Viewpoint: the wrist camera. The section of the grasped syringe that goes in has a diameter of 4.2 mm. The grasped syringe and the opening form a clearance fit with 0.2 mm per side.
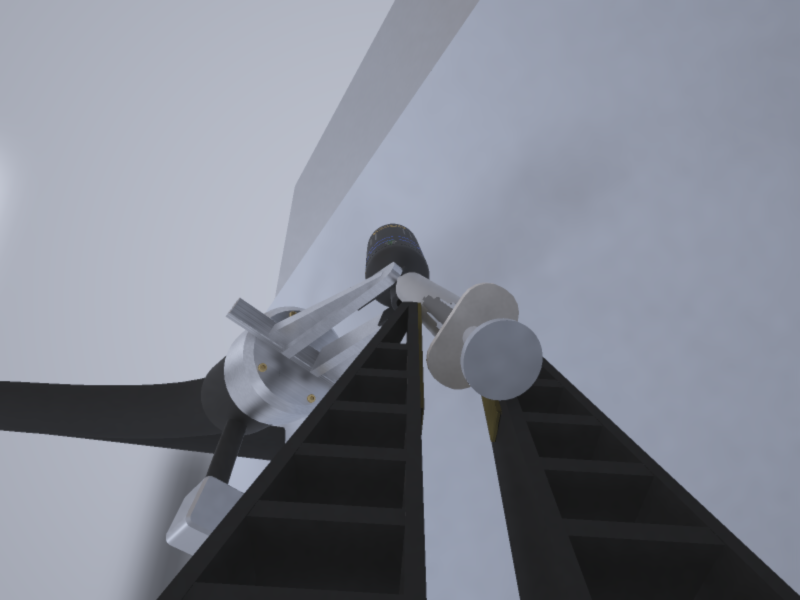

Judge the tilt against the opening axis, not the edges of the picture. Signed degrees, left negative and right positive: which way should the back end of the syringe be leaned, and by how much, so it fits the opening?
-7°
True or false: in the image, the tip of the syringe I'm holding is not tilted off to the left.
False
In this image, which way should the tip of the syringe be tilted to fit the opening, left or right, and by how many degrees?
Right, 7 degrees
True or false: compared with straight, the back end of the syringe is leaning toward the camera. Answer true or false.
true
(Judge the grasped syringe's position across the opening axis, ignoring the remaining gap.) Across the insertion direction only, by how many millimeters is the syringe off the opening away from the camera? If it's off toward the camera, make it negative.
-13 mm
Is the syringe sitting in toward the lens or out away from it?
in
